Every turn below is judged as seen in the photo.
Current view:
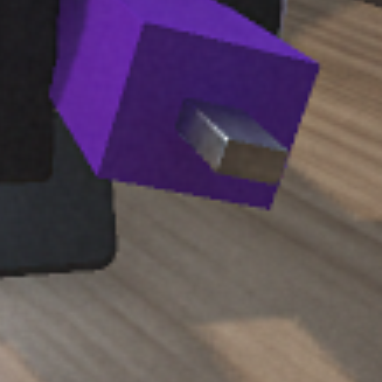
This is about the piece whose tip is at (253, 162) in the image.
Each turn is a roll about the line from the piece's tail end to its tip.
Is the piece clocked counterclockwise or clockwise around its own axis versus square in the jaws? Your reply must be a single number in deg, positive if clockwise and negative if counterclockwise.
14
